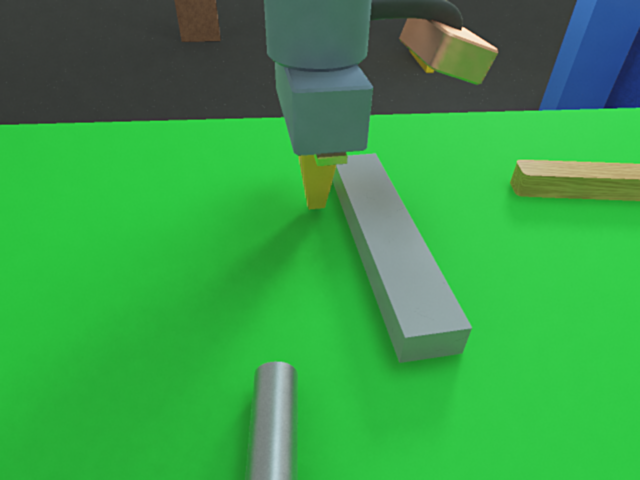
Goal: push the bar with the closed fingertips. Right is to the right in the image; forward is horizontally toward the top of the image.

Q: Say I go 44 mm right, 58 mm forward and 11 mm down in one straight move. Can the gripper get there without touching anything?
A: No
